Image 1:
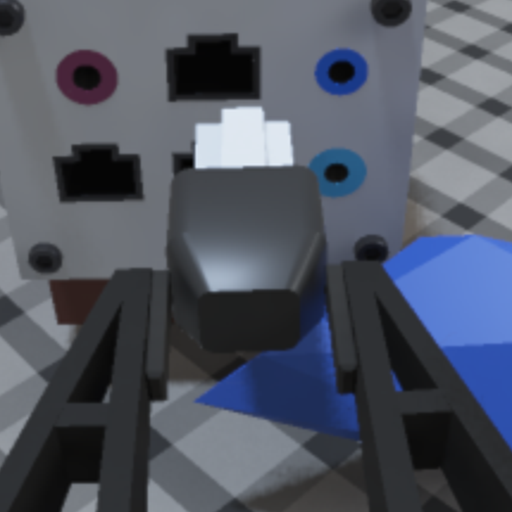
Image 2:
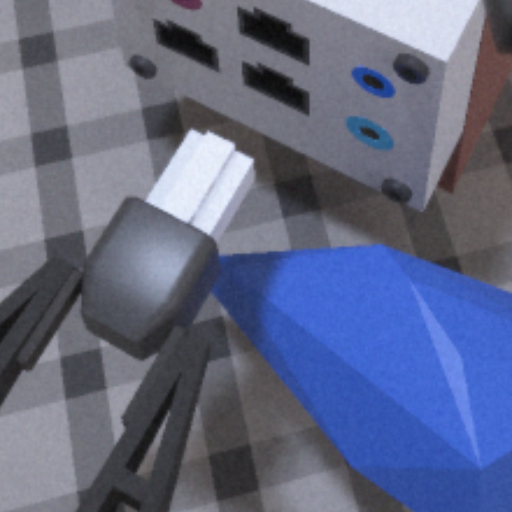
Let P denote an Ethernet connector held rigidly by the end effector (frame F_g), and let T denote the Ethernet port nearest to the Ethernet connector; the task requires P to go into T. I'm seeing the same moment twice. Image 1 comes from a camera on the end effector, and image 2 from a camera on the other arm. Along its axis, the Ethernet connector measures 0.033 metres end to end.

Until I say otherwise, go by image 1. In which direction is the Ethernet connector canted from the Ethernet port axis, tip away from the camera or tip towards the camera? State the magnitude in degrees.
0°
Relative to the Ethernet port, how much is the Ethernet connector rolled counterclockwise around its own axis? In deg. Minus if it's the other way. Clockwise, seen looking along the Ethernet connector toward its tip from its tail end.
1
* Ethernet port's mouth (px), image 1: x=213, y=74
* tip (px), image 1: x=243, y=143
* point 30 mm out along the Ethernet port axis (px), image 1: x=210, y=189
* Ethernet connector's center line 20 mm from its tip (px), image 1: x=246, y=241
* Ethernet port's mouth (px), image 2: x=273, y=36
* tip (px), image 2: x=223, y=152
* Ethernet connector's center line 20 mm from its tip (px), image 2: x=158, y=260
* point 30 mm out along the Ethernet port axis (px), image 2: x=184, y=178
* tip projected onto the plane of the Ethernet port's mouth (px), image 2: x=294, y=36
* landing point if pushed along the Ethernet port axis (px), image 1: x=241, y=56
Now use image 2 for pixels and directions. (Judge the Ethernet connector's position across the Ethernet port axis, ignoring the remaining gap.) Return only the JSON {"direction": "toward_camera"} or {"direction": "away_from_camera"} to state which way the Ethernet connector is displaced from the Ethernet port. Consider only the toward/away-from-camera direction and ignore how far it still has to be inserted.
{"direction": "toward_camera"}
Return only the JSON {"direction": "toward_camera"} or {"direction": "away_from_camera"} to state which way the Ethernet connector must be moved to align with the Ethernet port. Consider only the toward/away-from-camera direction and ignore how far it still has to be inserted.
{"direction": "away_from_camera"}
